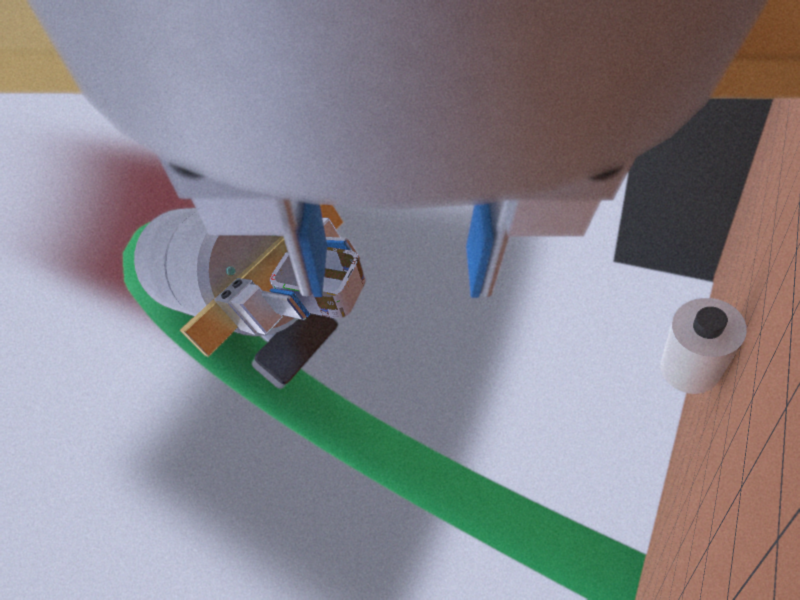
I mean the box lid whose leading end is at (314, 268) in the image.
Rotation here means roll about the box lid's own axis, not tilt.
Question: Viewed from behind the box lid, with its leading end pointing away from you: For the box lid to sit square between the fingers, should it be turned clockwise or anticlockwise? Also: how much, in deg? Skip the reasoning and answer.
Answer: 15° anticlockwise
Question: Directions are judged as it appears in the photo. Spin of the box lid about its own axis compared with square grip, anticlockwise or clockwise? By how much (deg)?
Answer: 15° anticlockwise
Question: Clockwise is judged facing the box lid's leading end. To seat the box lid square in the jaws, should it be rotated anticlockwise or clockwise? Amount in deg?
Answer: 15° clockwise
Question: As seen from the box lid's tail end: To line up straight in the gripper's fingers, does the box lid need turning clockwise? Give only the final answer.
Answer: No
